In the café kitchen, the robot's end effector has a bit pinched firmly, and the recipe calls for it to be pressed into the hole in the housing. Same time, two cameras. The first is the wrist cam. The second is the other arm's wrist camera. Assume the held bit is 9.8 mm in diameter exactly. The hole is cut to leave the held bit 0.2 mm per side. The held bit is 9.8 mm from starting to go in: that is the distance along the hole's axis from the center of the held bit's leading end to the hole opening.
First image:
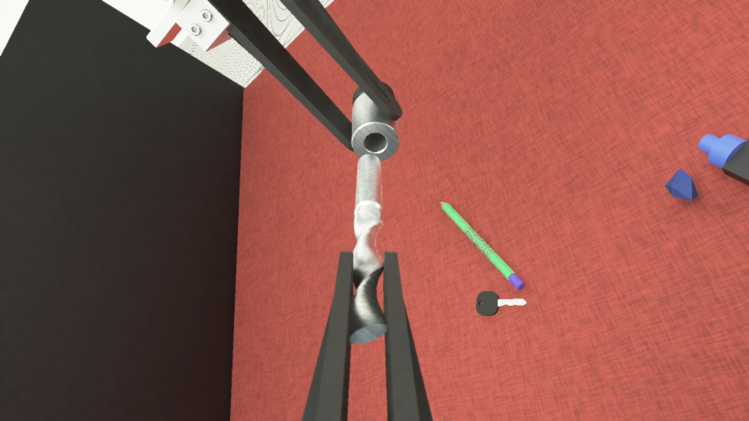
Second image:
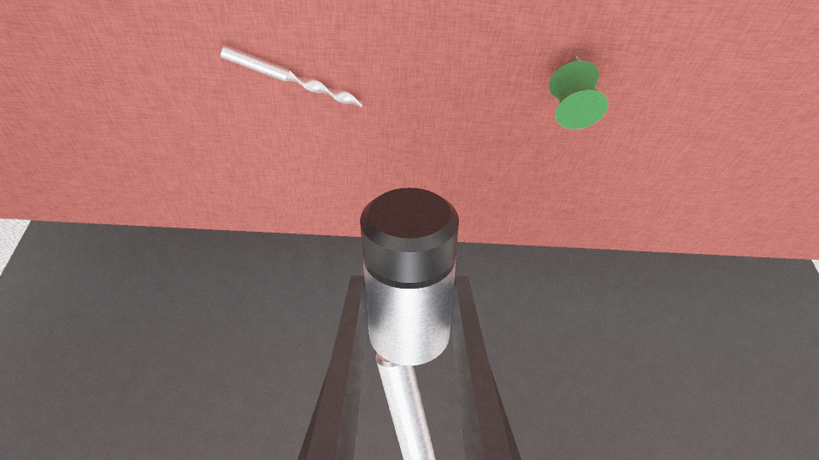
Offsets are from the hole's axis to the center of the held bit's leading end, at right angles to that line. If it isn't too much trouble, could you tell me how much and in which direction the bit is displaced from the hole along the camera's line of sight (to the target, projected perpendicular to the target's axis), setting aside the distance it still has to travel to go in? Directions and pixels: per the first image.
3.8 mm away from the camera
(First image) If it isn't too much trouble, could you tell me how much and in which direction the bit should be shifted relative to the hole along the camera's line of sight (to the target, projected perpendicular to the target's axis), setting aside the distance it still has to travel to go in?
3.8 mm toward the camera
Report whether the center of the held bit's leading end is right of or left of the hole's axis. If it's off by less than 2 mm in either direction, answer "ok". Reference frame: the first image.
Left
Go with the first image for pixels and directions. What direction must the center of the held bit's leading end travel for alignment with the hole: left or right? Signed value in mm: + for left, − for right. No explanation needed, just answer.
-3.0
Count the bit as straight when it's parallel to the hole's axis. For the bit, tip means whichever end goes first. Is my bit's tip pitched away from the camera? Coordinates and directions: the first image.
Yes.
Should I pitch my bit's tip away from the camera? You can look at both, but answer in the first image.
No.
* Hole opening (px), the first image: (375, 143)
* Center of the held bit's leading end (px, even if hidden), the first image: (369, 163)
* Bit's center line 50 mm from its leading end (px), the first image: (368, 216)
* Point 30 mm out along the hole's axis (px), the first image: (377, 186)
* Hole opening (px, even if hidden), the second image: (409, 332)
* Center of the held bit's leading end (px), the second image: (392, 352)
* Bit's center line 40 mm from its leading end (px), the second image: (416, 448)
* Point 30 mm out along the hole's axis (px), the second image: (409, 395)
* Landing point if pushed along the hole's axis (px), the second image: (391, 329)
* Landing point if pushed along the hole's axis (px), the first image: (369, 150)
